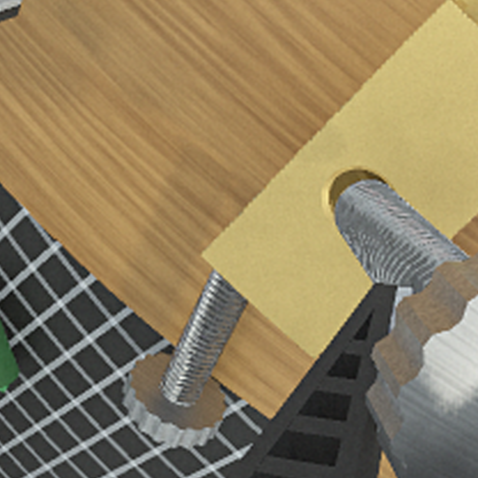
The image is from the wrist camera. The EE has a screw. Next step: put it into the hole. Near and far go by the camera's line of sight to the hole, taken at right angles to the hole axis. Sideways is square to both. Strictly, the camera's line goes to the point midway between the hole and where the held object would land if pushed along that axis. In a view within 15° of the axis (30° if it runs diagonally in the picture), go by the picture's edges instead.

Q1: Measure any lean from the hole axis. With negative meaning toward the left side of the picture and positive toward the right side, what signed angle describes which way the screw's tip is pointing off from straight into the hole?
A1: -18°

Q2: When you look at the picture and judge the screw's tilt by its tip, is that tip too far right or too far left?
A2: The tip is too far left.

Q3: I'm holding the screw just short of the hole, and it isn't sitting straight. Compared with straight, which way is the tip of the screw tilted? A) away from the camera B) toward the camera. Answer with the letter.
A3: A

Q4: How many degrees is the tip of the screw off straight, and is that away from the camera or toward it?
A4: 20°, away from the camera

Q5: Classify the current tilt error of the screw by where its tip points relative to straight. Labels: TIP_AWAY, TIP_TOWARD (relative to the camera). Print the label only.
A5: TIP_AWAY

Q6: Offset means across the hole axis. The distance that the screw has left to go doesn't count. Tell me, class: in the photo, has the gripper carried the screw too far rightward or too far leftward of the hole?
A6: It has carried it too far rightward.

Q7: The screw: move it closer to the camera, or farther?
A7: Farther
